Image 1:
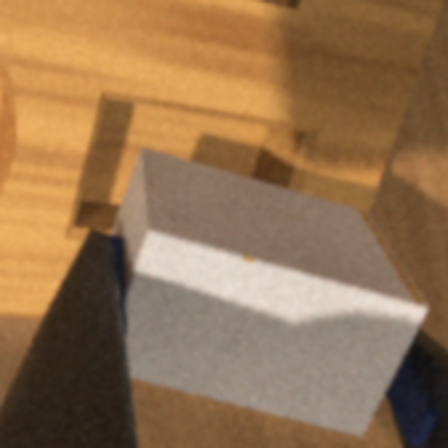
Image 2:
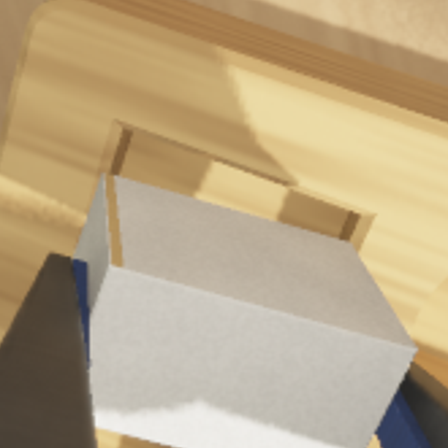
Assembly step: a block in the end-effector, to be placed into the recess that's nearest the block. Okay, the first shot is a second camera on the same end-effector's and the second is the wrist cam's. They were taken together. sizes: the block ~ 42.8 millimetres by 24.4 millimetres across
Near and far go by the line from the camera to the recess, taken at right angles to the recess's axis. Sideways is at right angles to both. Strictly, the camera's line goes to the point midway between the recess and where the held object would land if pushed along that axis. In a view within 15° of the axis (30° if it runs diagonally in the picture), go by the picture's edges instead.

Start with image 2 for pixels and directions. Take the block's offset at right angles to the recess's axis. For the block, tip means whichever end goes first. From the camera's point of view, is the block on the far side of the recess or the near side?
The near side
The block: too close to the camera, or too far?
Too close
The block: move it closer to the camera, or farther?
Farther
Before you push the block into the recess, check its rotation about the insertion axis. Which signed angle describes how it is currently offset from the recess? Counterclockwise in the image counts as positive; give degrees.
-2°
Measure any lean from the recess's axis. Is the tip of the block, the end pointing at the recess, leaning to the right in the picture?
No
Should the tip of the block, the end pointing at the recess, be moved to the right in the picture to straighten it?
Yes
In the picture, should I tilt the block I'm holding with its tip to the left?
No
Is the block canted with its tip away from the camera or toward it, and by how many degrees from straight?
Tip away from the camera, 5°
